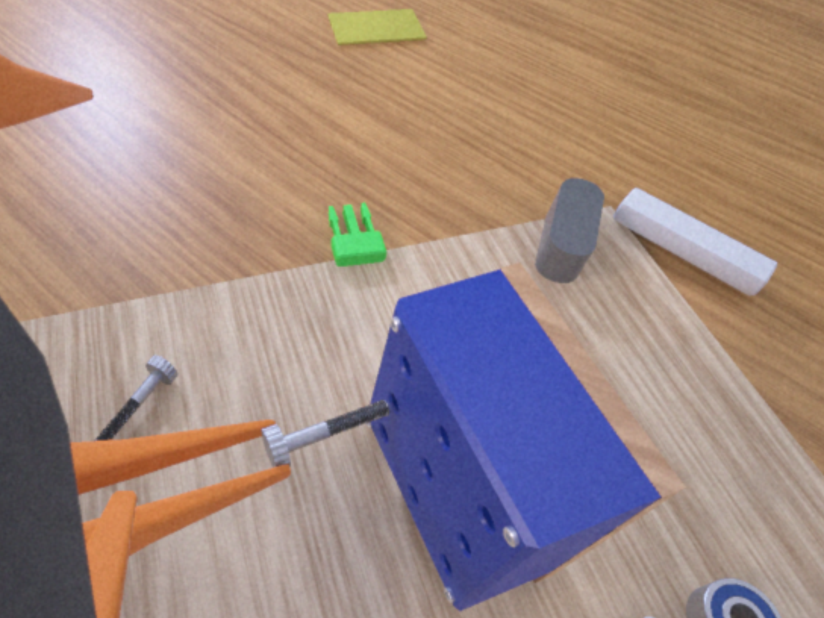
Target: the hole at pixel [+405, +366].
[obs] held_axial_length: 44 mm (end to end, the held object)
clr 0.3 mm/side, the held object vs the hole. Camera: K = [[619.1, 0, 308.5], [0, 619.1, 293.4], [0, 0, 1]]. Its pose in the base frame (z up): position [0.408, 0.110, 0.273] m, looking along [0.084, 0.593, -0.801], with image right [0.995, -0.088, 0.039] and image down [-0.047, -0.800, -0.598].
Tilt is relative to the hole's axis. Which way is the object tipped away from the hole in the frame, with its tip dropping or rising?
rising
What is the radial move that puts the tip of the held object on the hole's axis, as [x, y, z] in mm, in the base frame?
[-0.2, 0.7, 25.2]
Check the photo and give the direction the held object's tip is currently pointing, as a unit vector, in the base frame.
[0.95, 0.30, -0.01]
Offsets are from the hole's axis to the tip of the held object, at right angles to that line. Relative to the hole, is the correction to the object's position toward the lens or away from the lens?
Toward the lens
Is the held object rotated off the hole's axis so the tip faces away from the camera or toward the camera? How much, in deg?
Away, 1 deg
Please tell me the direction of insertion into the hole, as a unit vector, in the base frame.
[0.96, 0.27, 0.00]
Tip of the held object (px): [386, 407]
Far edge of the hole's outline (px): [402, 367]
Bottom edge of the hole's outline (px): [408, 376]
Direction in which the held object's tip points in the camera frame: [0.92, -0.28, 0.26]
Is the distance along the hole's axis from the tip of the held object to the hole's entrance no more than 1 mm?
No
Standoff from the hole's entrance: 3 mm
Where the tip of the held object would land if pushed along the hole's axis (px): [394, 404]
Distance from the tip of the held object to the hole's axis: 25 mm
